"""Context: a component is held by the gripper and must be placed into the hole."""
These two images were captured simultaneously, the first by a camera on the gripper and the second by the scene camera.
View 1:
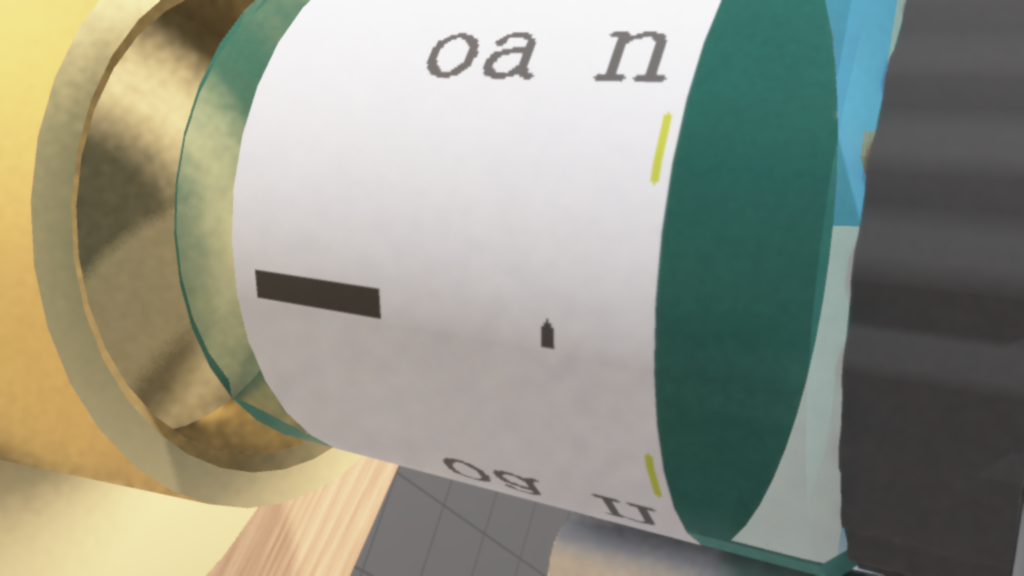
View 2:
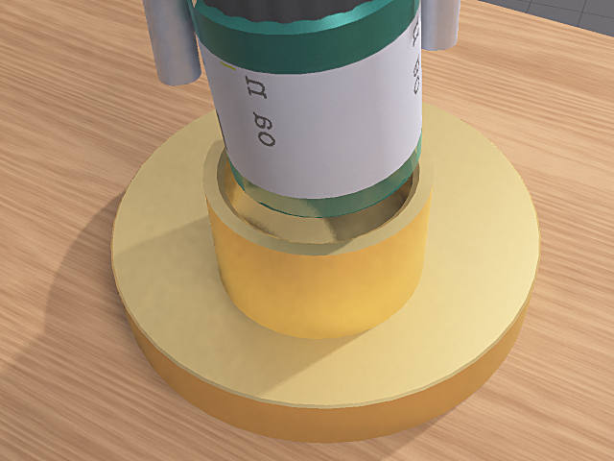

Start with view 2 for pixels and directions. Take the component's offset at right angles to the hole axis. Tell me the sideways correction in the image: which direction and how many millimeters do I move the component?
Left, 2.5 mm
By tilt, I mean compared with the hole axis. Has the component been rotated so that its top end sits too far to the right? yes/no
no
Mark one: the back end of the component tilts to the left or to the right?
left
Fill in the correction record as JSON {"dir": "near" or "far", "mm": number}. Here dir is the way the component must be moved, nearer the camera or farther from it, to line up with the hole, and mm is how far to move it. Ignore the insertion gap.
{"dir": "far", "mm": 1.1}
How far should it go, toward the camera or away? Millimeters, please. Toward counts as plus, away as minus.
-1.1 mm
